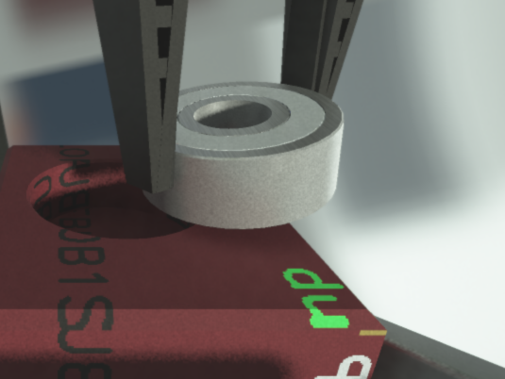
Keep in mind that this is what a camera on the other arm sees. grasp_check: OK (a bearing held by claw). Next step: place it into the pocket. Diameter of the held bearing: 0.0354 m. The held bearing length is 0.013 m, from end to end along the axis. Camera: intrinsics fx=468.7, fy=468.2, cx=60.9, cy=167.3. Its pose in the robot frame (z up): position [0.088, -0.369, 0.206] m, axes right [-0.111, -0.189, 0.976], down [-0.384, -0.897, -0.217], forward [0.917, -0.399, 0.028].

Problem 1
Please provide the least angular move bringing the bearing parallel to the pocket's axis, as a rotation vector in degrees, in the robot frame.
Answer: [10, 1, -4]

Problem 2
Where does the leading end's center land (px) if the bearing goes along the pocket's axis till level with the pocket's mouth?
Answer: x=228, y=199

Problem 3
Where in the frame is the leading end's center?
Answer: x=231, y=175

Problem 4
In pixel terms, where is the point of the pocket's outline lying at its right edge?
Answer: x=206, y=201

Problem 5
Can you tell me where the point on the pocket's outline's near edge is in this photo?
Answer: x=101, y=235

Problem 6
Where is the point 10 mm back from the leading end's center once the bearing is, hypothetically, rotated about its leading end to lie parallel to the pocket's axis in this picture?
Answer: x=239, y=126

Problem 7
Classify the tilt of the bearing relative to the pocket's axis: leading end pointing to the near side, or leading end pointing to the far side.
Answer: far side

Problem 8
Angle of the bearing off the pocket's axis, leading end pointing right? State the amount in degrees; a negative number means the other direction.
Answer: +8

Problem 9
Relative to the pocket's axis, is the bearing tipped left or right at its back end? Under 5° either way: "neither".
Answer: left

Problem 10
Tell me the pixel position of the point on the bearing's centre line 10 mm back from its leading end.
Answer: x=231, y=128

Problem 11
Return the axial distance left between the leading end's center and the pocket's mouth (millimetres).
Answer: 5.3

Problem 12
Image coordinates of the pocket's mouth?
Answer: x=116, y=191

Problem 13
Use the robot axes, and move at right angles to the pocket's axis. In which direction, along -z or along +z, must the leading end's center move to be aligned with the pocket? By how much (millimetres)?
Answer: 21.0 mm -z

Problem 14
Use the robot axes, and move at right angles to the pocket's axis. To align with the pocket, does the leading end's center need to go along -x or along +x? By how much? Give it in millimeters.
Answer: 6.0 mm +x

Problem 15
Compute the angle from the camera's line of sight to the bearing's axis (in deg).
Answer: 60

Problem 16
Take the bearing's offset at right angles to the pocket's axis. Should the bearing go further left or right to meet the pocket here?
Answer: left

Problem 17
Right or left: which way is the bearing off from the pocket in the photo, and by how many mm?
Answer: Right, 22.1 mm

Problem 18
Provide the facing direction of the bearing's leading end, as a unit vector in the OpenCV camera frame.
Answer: [0.16, 0.88, 0.45]

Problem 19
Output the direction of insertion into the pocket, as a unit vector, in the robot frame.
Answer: [0.00, -0.98, -0.19]
